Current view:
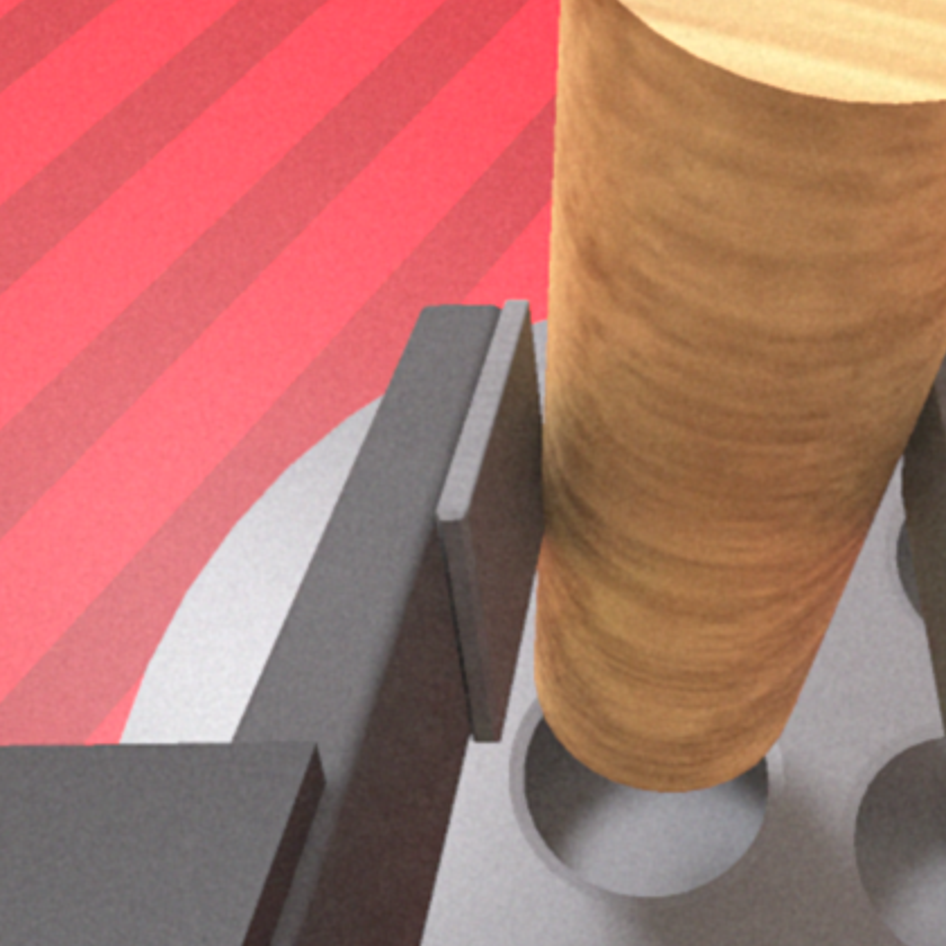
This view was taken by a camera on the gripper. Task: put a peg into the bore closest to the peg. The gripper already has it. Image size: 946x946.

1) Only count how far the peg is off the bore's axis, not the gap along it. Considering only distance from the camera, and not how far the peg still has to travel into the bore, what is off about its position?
It is too far from the camera
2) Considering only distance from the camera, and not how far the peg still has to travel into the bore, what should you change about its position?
Move it closer to the camera
